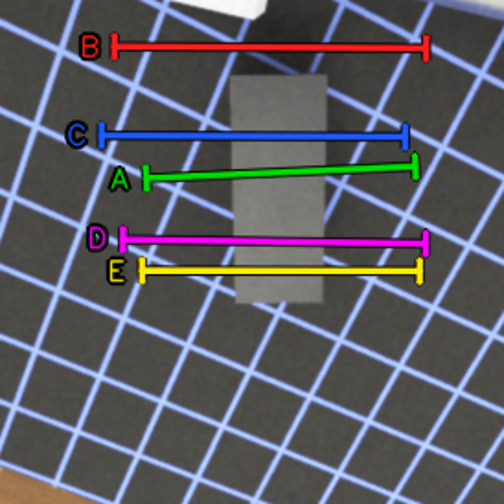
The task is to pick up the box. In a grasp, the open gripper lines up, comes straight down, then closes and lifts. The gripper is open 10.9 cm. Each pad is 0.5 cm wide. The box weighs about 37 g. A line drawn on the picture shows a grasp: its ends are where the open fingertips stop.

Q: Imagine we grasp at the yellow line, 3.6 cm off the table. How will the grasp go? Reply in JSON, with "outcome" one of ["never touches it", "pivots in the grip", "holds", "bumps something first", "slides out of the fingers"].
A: {"outcome": "holds"}
